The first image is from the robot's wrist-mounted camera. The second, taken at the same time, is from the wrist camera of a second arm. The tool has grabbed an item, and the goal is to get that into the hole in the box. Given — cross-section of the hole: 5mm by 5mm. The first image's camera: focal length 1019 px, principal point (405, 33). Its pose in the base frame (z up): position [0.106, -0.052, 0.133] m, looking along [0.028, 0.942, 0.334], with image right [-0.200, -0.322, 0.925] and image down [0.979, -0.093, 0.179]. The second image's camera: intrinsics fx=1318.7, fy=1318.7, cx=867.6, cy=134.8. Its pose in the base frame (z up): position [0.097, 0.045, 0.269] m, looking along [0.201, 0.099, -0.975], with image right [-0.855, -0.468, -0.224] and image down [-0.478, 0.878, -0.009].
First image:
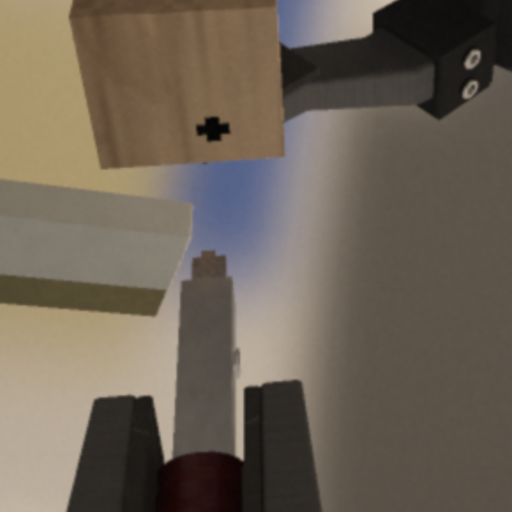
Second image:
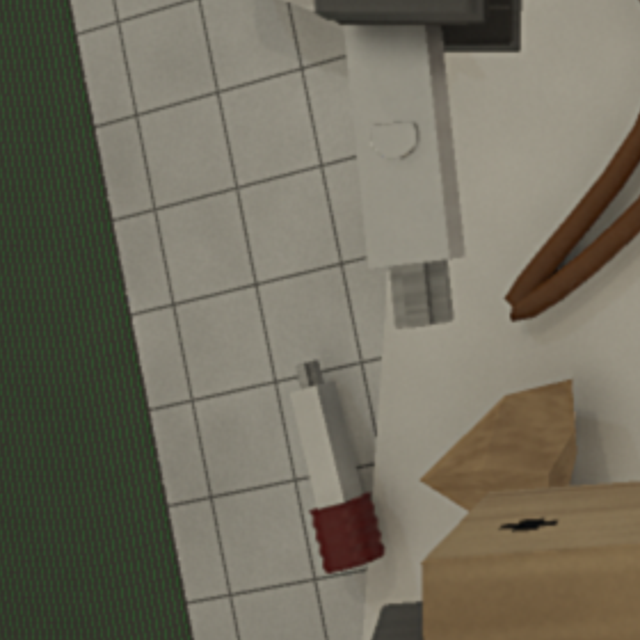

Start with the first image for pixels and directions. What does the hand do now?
Swing the item's back end 4° toward the camera, pivoting on its tip. Move the item 8.7 mm toward the camera. Then guide it straight in.
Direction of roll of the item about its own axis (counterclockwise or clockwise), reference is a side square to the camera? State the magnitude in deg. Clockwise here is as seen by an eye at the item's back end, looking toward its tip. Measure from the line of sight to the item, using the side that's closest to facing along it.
6° counterclockwise
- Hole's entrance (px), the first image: (213, 129)
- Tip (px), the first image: (209, 260)
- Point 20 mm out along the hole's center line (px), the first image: (209, 227)
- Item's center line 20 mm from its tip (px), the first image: (206, 387)
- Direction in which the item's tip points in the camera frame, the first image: [-0.12, -0.65, 0.75]
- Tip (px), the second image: (425, 325)
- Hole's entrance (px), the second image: (529, 524)
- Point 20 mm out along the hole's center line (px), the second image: (520, 300)
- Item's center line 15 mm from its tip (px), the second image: (407, 160)
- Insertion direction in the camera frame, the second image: [0.05, 1.00, -0.07]
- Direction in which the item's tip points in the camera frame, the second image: [0.12, 0.99, -0.06]
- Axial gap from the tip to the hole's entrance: 18.2 mm
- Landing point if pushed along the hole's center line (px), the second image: (431, 530)
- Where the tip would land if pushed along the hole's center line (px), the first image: (213, 170)
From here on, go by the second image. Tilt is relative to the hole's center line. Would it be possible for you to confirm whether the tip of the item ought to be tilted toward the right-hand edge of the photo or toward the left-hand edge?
It ought to be tilted toward the left-hand edge.
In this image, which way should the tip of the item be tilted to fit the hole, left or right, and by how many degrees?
Left, 4 degrees
